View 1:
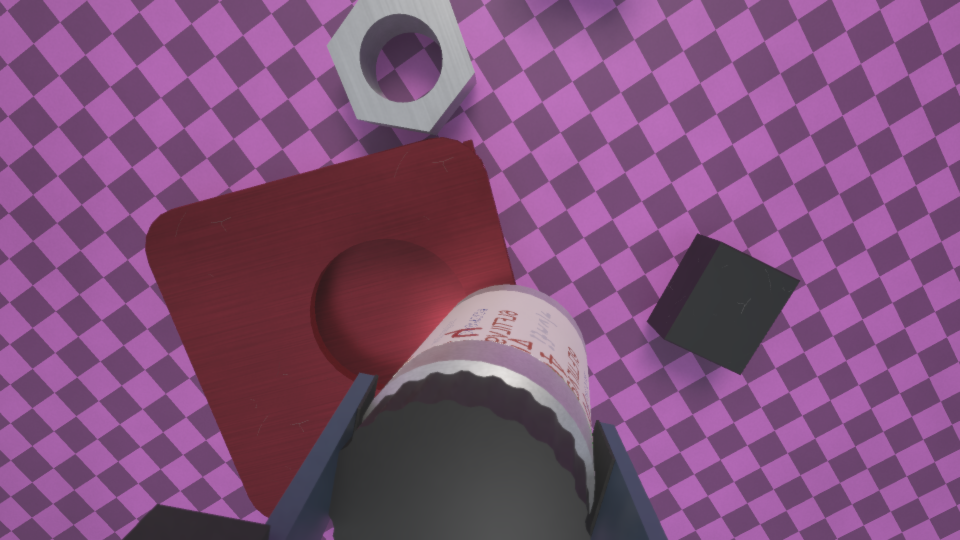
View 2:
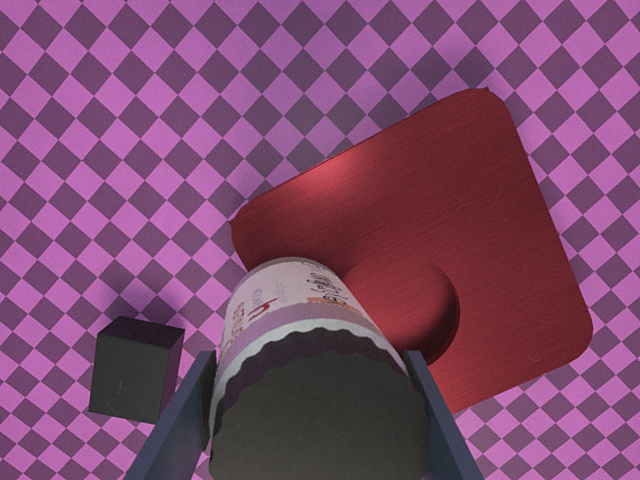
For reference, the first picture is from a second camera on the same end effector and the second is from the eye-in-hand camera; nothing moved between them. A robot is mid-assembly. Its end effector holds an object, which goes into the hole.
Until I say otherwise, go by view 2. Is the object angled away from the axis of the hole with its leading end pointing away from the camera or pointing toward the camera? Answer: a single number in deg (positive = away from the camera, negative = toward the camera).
0

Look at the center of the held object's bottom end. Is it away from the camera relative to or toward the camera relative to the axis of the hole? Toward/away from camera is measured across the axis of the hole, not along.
Toward

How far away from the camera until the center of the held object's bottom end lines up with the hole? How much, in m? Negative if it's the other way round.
+0.008

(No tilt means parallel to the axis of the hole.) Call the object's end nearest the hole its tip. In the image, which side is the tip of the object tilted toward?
Left

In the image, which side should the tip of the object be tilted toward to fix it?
Right
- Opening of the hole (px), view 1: (389, 317)
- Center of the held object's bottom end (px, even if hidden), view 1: (510, 355)
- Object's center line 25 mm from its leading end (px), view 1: (499, 388)
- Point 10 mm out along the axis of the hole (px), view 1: (383, 327)
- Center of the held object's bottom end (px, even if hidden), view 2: (289, 316)
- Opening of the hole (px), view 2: (394, 316)
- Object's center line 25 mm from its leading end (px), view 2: (297, 344)
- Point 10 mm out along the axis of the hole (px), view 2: (398, 327)
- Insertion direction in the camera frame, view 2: [0.00, -0.21, 0.98]
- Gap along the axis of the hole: 0.005 m
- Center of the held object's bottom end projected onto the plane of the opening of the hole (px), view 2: (290, 311)
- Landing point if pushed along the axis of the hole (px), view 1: (510, 349)

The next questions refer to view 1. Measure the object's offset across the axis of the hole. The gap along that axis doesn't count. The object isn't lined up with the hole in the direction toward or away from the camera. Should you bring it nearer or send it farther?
Nearer

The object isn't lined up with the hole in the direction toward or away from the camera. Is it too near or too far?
Too far
